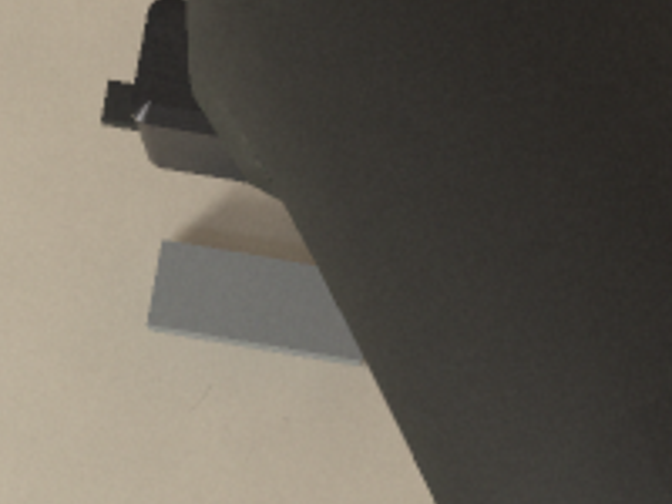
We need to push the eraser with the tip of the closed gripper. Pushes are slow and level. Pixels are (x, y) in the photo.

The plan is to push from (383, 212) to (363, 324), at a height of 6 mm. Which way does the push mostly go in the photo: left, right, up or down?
down

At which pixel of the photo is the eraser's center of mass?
(262, 303)

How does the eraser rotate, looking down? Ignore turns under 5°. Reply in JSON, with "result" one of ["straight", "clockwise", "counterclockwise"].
{"result": "clockwise"}
